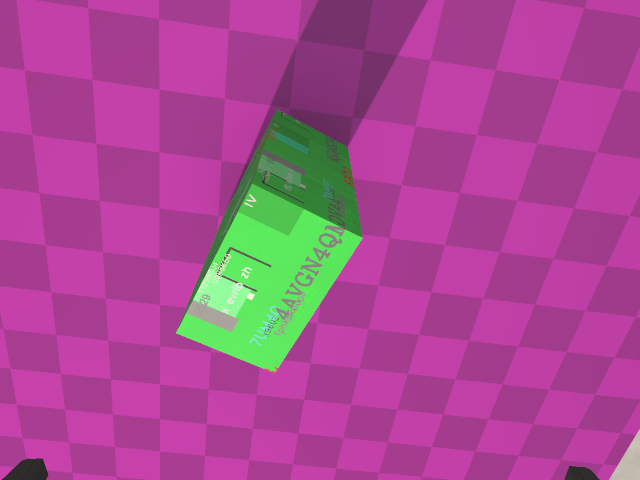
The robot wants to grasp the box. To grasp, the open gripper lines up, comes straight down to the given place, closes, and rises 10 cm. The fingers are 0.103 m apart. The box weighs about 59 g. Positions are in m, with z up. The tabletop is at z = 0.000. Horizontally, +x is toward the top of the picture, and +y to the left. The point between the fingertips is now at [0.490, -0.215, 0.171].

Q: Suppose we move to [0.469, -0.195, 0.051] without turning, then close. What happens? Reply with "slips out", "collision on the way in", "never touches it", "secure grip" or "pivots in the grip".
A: secure grip

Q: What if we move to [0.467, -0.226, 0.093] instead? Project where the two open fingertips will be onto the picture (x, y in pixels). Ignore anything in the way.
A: [199, 323] and [486, 328]
